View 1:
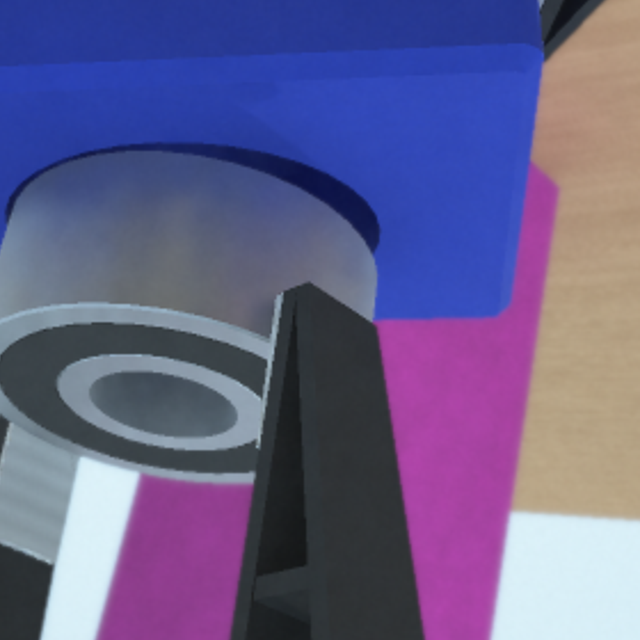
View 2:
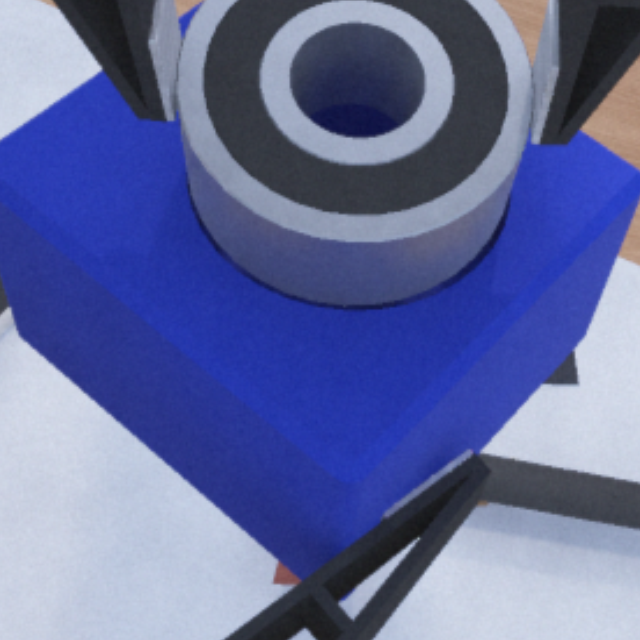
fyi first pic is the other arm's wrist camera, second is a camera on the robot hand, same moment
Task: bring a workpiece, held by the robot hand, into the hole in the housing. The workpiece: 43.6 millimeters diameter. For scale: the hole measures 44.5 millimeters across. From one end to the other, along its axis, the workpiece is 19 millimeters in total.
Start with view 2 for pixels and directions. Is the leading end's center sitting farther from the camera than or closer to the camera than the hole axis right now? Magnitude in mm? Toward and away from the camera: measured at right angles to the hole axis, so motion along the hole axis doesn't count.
0.1 mm closer
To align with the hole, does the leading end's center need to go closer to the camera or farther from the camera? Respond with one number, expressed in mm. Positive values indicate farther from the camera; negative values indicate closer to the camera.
0.1
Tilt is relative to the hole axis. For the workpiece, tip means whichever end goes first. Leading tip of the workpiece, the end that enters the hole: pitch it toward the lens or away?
Toward the lens
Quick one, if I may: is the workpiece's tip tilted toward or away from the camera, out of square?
Away
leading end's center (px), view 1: [193, 262]
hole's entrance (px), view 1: [194, 234]
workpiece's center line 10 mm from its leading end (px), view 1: [177, 337]
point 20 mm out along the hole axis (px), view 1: [184, 395]
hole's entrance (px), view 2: [351, 173]
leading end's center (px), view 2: [351, 156]
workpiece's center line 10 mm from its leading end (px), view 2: [354, 116]
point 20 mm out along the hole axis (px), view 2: [360, 71]
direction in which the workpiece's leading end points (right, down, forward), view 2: [-0.11, 0.41, 0.91]
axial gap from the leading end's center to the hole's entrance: 3.8 mm
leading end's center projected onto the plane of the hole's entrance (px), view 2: [349, 173]
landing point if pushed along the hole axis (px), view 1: [195, 234]
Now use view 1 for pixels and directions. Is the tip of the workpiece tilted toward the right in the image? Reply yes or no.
yes
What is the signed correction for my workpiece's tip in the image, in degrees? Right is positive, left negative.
-7°
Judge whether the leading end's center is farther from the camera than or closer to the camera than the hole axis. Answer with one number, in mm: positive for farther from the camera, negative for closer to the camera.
-0.2
